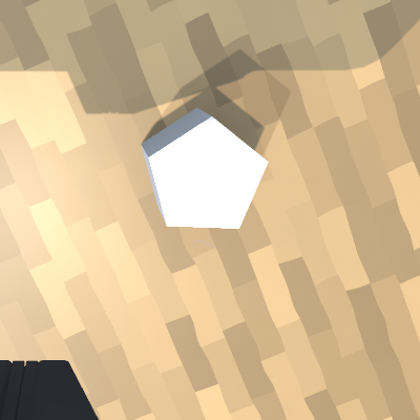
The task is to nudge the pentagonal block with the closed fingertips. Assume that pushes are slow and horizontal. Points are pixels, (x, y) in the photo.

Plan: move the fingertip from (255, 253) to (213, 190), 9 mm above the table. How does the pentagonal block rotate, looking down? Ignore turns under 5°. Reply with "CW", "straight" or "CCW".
straight
